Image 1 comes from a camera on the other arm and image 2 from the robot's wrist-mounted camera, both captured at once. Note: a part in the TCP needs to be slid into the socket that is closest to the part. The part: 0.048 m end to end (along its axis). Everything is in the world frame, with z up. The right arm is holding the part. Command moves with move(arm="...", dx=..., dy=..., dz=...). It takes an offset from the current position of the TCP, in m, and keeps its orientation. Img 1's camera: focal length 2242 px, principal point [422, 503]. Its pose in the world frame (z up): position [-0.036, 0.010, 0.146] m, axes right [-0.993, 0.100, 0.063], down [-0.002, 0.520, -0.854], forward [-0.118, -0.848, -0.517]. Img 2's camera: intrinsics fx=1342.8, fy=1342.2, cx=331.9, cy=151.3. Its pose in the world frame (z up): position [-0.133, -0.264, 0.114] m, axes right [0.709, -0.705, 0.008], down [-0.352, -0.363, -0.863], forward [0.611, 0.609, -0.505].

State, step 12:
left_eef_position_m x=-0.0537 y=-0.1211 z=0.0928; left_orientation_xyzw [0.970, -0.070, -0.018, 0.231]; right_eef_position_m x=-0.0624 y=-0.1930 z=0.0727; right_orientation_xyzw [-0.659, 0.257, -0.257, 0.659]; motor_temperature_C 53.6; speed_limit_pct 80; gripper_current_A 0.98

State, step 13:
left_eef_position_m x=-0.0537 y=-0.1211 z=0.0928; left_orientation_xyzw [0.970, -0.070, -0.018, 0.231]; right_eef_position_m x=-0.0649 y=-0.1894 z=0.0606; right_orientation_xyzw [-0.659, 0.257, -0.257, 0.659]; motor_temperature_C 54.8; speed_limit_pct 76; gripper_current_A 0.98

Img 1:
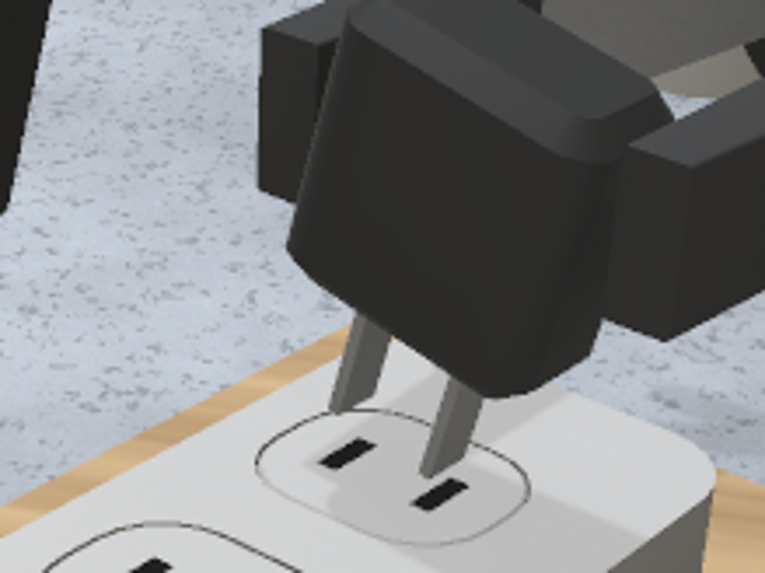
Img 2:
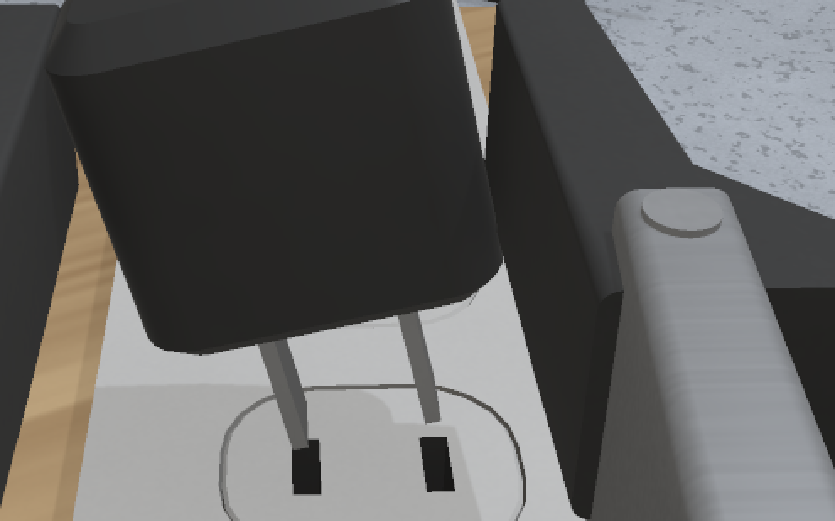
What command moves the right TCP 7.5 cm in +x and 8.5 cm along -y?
move(arm="right", dx=0.0750, dy=-0.0850, dz=0.0000)
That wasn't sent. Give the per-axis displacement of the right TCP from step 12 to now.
x=-0.0025 y=0.0036 z=-0.0121
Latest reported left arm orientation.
[0.970, -0.070, -0.018, 0.231]
